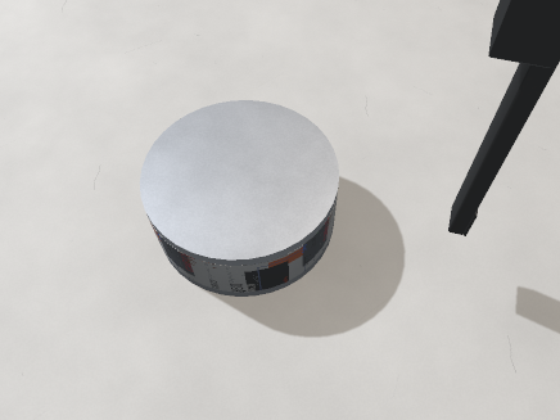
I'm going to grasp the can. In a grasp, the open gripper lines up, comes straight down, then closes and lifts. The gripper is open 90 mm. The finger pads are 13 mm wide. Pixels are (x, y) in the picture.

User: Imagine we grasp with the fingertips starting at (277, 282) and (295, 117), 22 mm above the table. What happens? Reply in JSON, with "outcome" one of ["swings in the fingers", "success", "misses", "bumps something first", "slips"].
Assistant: {"outcome": "success"}
